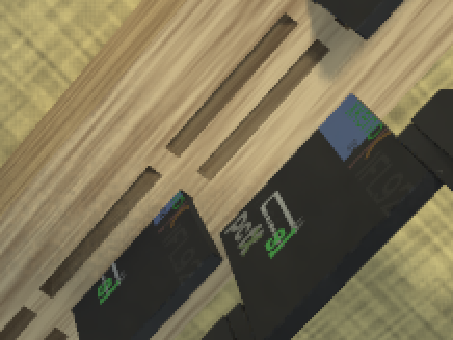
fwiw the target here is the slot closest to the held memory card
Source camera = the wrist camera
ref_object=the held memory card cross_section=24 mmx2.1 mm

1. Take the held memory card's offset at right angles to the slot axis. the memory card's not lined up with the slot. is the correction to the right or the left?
to the right

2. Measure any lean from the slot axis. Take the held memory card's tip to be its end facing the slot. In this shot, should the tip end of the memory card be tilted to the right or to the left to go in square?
It should be tilted to the left.

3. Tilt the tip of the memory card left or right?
Left

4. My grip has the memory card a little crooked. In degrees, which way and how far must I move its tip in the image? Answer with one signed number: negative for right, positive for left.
7°

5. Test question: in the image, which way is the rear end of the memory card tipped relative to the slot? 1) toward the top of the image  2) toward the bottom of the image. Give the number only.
1

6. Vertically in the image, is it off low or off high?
Low

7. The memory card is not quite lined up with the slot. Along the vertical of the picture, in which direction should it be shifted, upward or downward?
Upward
